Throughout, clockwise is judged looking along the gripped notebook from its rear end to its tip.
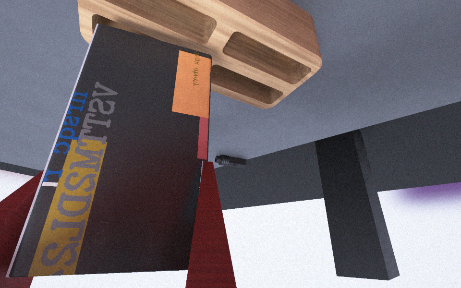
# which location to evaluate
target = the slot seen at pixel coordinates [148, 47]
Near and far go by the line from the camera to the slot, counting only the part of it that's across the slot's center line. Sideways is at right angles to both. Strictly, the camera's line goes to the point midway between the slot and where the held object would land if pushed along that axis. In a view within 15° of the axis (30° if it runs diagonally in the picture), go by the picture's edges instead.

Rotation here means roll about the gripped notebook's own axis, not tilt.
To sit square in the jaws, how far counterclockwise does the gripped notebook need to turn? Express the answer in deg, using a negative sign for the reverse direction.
+20
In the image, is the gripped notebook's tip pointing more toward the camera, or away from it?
away
